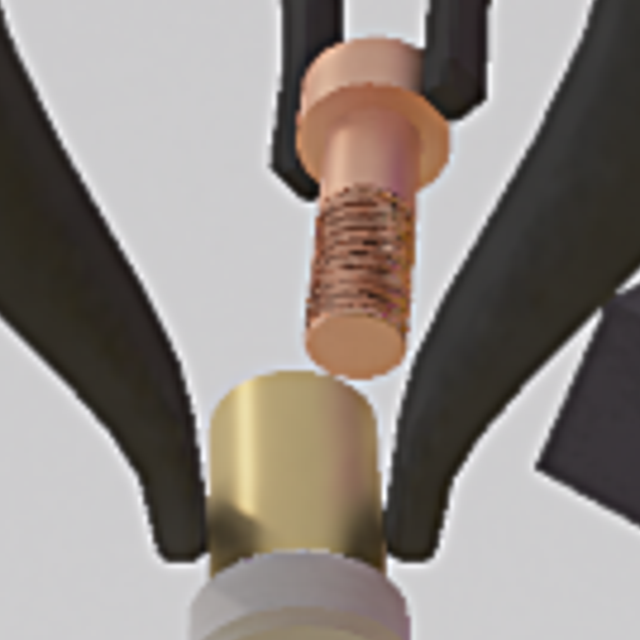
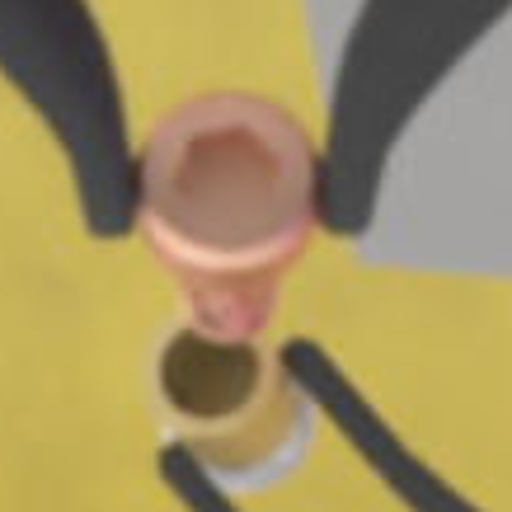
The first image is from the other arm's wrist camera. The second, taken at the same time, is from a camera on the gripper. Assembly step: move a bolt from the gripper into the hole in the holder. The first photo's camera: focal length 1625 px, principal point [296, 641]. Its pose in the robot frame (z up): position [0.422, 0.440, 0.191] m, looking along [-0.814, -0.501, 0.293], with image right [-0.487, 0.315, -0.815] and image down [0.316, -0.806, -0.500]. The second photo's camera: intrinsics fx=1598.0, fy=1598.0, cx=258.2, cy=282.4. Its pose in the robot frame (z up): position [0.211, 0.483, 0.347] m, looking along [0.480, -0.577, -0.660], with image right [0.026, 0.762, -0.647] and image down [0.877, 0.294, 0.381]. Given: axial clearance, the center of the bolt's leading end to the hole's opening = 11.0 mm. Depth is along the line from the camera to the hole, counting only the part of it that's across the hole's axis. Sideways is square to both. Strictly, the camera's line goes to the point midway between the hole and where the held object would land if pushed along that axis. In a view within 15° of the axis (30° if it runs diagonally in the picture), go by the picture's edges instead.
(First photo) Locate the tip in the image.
[355, 348]
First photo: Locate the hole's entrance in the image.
[293, 430]
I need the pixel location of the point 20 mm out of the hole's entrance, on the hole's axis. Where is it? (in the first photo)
[289, 270]
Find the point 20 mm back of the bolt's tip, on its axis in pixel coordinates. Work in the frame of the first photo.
[369, 189]
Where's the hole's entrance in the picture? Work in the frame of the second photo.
[208, 369]
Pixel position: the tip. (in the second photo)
[229, 296]
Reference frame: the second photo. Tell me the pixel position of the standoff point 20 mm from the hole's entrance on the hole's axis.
[176, 319]
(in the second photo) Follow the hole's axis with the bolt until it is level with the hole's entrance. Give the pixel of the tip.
[243, 325]
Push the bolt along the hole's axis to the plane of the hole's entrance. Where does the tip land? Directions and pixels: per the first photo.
[360, 438]
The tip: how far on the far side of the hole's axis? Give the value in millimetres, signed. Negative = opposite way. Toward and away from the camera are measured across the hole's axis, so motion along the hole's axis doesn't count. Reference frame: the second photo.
2
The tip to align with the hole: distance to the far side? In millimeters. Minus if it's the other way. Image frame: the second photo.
-2
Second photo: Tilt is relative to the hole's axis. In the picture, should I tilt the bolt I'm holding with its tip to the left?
No
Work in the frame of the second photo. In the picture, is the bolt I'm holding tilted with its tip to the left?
Yes
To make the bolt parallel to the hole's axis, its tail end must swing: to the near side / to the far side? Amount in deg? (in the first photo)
far side, 4°
